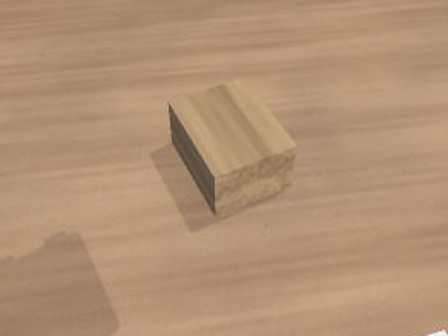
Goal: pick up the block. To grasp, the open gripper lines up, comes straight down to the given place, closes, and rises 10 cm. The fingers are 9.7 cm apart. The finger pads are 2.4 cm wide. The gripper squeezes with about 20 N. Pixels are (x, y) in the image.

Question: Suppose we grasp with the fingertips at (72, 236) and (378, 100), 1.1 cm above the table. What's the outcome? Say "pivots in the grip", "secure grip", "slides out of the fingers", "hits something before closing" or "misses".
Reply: secure grip
